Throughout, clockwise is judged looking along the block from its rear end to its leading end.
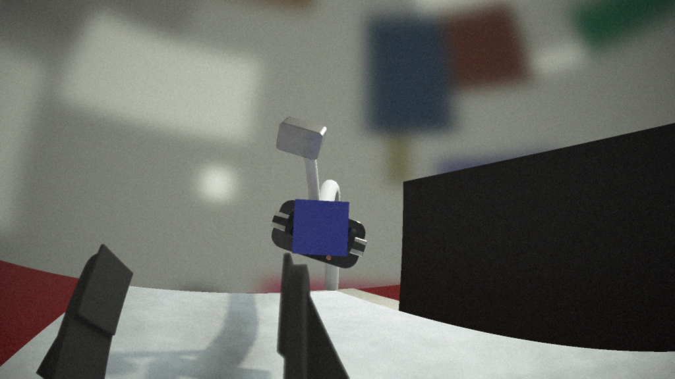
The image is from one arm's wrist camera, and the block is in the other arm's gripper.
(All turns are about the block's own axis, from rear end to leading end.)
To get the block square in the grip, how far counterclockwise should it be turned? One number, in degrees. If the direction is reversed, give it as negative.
15
